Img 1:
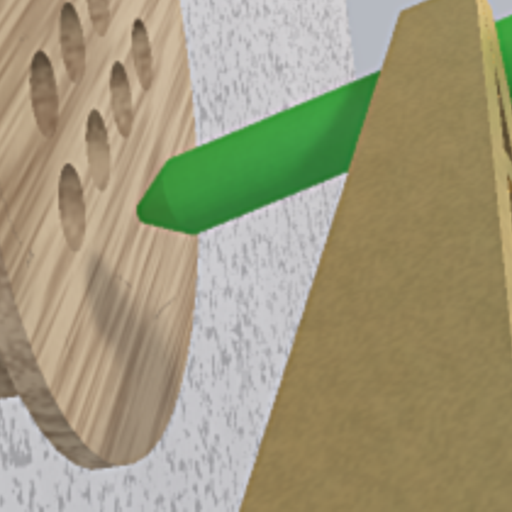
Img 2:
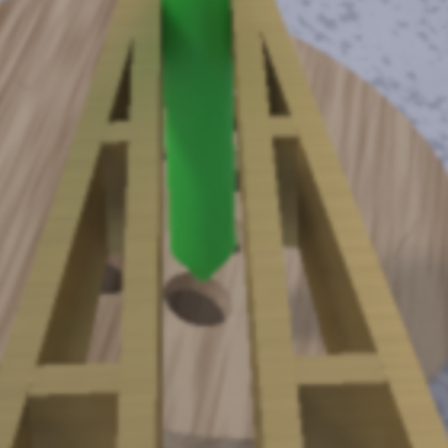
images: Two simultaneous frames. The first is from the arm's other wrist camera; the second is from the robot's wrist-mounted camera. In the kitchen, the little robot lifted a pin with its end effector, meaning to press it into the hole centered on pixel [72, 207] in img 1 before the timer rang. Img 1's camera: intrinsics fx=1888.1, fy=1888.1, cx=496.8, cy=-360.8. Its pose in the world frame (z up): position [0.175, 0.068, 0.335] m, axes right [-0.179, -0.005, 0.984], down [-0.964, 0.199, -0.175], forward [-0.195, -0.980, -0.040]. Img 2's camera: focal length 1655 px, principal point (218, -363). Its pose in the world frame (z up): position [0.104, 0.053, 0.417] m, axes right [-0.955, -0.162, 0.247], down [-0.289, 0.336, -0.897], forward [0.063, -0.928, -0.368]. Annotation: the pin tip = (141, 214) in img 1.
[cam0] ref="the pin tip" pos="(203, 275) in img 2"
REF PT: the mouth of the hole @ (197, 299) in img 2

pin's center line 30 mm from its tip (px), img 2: (197, 50)

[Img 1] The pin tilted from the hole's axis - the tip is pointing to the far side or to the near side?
far side

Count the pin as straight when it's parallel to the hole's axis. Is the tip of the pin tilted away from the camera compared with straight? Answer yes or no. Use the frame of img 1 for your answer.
yes
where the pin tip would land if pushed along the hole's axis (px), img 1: (59, 227)
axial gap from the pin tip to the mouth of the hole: 7.7 mm
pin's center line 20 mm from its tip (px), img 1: (334, 133)
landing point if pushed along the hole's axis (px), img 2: (186, 327)

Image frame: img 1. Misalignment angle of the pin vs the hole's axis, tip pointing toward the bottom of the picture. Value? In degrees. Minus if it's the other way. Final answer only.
12

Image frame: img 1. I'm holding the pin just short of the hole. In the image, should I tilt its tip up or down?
Up

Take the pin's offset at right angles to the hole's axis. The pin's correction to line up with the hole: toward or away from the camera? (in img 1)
Away
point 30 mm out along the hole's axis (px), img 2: (265, 90)

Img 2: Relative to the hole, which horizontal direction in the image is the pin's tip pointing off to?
Right

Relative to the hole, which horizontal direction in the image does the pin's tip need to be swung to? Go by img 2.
Left

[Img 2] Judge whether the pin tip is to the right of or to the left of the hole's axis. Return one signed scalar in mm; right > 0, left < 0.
-0.2
